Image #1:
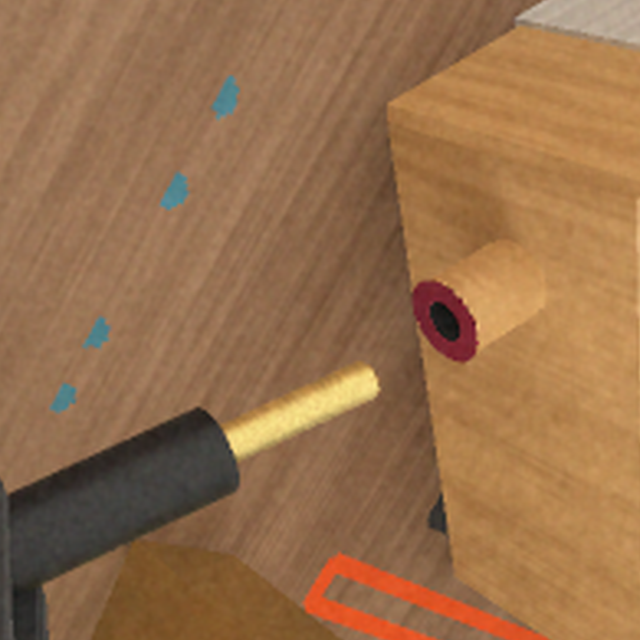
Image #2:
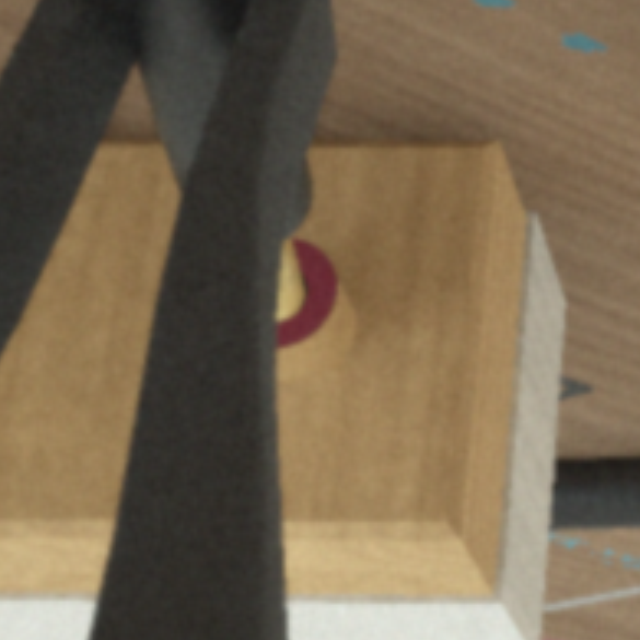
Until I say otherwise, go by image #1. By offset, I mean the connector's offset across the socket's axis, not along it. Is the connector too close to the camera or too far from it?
Too close
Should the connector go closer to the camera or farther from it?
Farther
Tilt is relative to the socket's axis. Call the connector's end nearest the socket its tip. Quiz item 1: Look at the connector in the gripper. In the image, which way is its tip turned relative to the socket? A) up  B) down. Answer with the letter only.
B
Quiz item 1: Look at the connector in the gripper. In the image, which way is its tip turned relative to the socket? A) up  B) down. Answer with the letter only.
B
